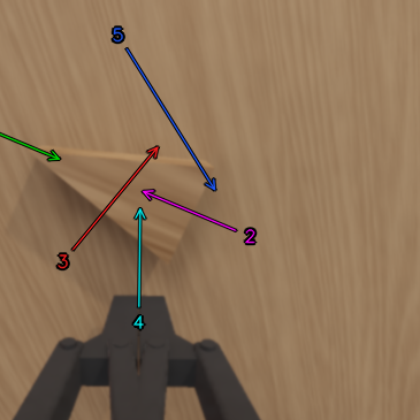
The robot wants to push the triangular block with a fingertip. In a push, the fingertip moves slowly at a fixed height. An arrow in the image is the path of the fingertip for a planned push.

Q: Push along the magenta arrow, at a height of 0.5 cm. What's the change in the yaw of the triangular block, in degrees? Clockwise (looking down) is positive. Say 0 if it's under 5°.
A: 0
